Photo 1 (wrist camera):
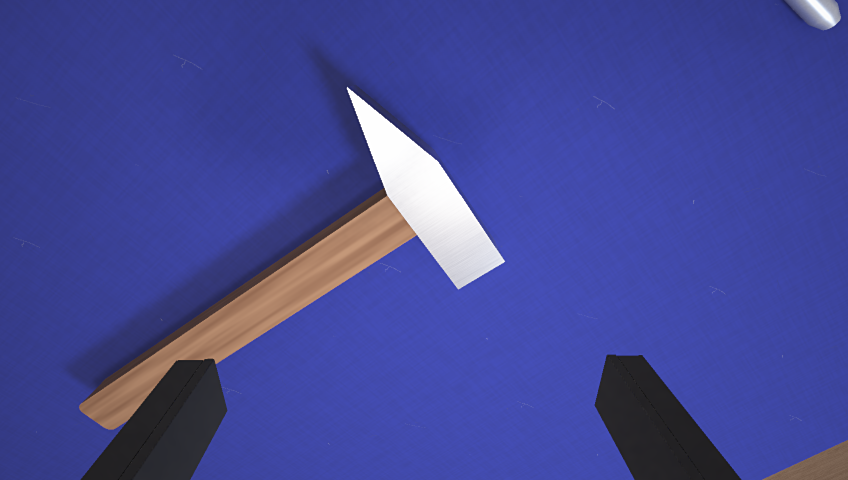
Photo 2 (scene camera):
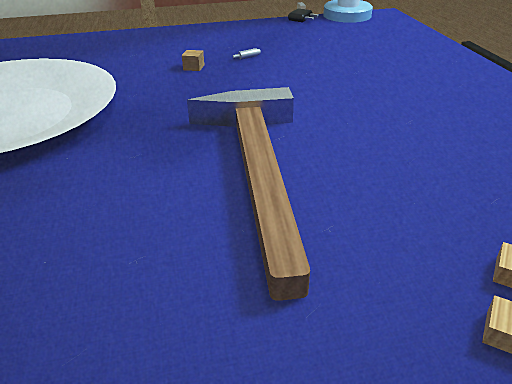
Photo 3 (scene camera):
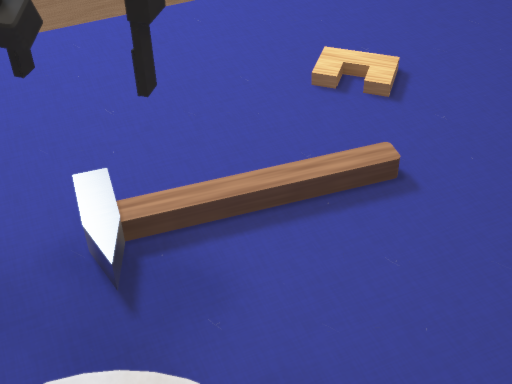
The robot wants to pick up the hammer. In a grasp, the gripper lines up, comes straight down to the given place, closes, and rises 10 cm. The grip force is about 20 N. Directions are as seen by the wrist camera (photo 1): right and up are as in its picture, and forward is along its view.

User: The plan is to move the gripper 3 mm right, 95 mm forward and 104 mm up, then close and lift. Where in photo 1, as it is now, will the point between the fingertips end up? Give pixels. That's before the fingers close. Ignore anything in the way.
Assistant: (424, 90)

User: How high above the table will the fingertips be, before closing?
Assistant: 20 mm

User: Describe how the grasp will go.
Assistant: It swings in the fingers, since they grip too far from its center of mass.
